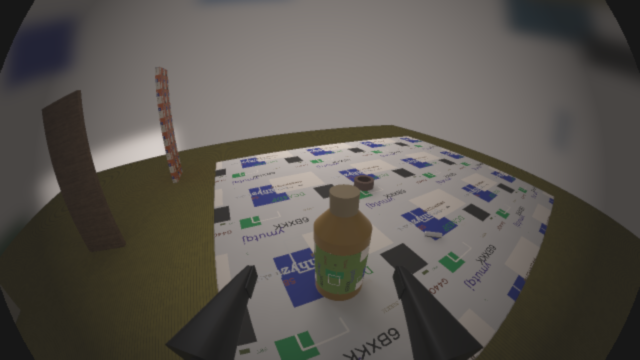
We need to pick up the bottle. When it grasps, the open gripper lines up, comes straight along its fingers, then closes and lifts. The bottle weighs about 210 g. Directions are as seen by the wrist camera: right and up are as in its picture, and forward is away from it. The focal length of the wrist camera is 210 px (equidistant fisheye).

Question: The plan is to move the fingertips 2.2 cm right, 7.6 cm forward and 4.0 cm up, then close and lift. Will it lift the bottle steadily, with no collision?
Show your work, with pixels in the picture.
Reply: Open fingertips: [301, 196] and [391, 196]
Their height above the table: 12.6 cm
Way in: clear.
The fingers overlap it by 1.3 cm from their tips.
Width at the pads: 2.7 cm
Once gripped, the pads press on it about 5° from head-on.
Weight: about 210 g
Center of mass: [341, 252]
The pads can hold that.
Answer: Yes.

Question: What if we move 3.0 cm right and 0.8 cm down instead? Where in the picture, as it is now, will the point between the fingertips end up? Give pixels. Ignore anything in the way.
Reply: [374, 283]

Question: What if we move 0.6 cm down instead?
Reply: [325, 282]

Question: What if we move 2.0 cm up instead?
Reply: [325, 243]

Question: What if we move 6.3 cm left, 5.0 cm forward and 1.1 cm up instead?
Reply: [248, 233]
